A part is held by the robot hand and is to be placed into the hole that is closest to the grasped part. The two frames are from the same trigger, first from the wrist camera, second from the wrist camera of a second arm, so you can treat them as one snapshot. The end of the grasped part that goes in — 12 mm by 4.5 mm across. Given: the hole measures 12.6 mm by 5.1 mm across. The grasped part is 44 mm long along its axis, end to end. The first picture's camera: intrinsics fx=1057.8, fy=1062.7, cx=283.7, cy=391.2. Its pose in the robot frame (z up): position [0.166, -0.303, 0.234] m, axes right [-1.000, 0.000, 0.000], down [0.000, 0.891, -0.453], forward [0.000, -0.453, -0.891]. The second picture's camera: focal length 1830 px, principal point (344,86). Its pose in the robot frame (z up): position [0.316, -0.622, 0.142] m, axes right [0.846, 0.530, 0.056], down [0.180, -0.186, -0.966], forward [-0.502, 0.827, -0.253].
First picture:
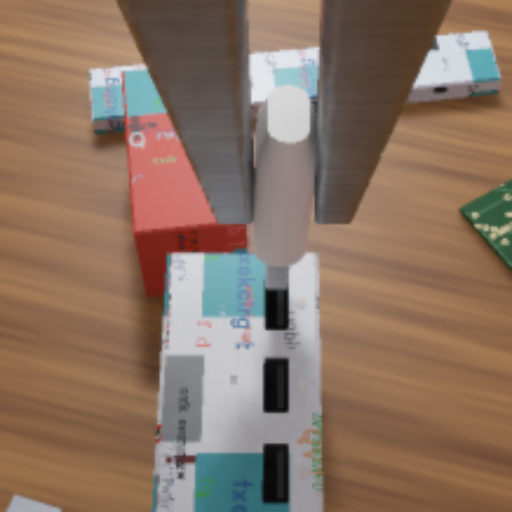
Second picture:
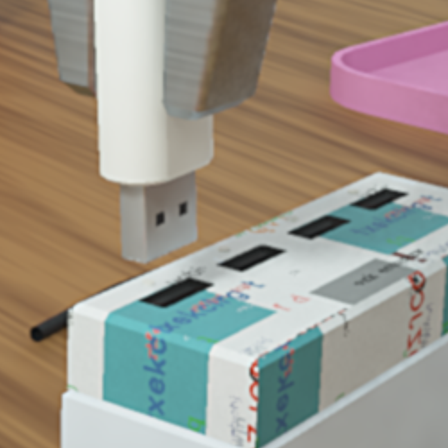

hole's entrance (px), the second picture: (177,292)
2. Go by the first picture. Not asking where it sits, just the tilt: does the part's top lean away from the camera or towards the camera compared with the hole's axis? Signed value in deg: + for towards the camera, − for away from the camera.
-1
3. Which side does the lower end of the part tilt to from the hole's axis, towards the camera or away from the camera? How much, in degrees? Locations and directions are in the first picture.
towards, 1°
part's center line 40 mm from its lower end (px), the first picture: (287,129)
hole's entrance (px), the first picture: (276,303)
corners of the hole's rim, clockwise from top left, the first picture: (264,278), (288,278), (288,329), (263,329)
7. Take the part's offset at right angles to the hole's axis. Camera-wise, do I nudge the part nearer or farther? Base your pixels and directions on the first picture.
nearer
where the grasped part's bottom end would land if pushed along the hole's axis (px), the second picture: (158,300)
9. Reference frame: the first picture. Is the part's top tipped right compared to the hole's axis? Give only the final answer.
yes
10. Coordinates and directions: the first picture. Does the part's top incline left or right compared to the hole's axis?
right
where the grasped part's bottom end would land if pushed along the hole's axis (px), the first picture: (276,285)
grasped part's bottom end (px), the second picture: (159,249)
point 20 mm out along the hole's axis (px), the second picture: (181,160)
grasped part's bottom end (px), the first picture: (276,265)
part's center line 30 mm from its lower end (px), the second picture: (154,43)
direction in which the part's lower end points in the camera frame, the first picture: [-0.05, 0.47, 0.88]
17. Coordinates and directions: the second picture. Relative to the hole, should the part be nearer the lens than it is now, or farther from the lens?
Farther
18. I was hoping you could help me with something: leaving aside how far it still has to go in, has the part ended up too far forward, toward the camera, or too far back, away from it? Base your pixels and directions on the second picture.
forward
